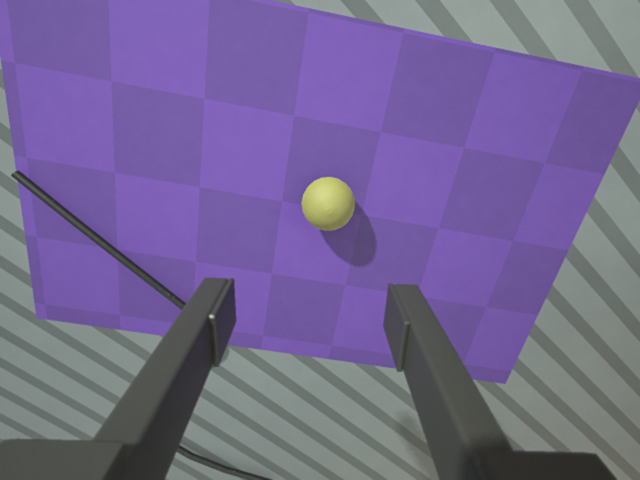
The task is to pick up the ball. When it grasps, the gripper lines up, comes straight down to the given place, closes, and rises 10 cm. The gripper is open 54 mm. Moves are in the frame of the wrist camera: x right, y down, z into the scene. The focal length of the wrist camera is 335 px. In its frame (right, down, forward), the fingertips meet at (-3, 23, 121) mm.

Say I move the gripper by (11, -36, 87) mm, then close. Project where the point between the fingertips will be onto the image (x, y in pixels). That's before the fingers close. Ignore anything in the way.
(331, 217)

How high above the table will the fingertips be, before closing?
40 mm

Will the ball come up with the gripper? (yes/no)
no
